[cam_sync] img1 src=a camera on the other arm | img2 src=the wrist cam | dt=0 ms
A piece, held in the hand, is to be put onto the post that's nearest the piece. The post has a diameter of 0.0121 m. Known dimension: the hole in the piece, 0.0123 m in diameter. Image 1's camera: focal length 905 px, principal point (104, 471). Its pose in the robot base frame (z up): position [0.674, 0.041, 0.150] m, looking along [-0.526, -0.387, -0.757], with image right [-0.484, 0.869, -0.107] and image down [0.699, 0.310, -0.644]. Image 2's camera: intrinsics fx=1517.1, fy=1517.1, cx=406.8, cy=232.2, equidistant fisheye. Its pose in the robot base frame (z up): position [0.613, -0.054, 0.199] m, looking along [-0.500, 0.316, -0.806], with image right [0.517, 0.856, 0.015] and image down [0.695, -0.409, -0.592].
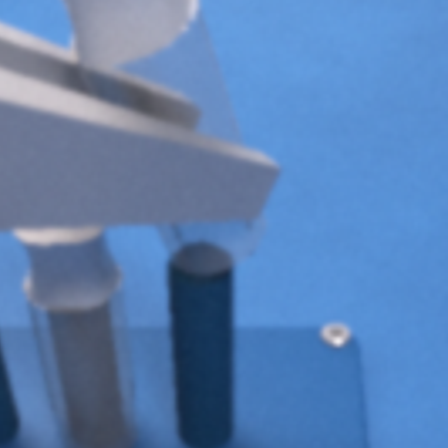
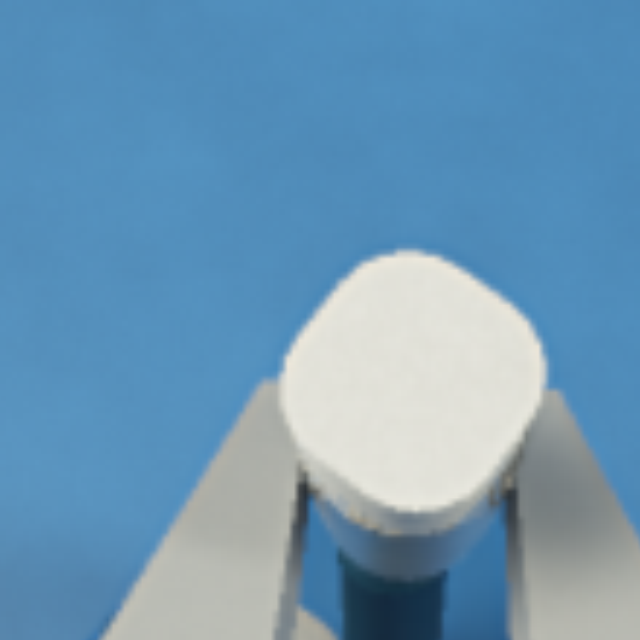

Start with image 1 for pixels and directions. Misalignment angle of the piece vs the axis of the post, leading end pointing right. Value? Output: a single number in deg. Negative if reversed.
+15
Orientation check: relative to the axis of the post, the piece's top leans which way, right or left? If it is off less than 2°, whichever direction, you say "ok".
left
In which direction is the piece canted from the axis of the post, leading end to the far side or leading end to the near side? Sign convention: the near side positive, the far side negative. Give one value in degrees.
-10
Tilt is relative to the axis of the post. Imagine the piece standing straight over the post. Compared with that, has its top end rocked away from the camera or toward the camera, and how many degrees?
Toward the camera, 10 degrees.
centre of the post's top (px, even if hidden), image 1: (199, 255)
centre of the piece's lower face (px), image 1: (216, 236)
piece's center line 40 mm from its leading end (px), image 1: (138, 37)
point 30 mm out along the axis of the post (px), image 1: (193, 92)
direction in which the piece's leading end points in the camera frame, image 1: [0.37, 0.48, 0.79]
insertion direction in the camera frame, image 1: [0.11, 0.64, 0.76]
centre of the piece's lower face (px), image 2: (406, 498)
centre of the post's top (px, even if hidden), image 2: (393, 536)
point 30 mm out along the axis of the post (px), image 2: (396, 395)
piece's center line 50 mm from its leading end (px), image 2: (411, 399)
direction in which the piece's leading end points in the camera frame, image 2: [-0.01, 0.32, 0.95]
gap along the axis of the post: 3 mm
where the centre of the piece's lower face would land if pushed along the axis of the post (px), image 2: (405, 512)
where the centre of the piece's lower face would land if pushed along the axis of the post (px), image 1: (216, 252)
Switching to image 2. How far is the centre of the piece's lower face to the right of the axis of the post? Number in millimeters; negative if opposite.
+1
